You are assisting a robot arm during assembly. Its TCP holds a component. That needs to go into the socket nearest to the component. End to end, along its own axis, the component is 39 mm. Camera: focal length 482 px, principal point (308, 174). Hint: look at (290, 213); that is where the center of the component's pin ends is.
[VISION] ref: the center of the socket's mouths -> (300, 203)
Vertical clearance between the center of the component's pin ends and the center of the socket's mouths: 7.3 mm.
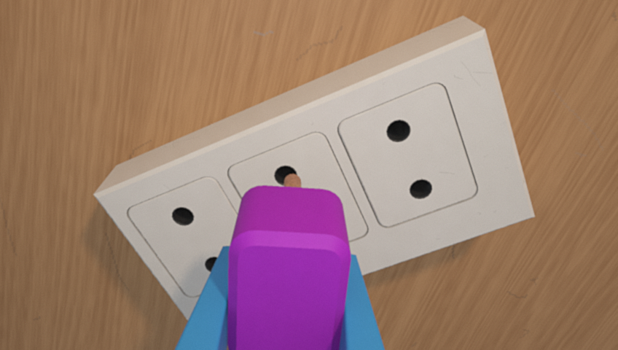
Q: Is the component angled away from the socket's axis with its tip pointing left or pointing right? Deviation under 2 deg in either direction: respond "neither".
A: neither
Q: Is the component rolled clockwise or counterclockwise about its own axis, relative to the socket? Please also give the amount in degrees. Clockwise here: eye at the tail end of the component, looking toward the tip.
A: 28 deg clockwise
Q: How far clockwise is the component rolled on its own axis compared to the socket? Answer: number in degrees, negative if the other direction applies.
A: 28
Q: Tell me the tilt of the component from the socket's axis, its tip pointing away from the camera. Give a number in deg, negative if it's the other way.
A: 3
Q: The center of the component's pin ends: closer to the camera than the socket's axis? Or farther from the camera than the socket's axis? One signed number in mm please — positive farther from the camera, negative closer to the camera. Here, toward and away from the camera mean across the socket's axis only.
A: -1.1
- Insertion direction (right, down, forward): [0.00, -0.46, 0.89]
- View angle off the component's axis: 29 deg
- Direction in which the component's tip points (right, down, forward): [-0.01, -0.41, 0.91]
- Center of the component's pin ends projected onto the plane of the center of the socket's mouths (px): (291, 199)
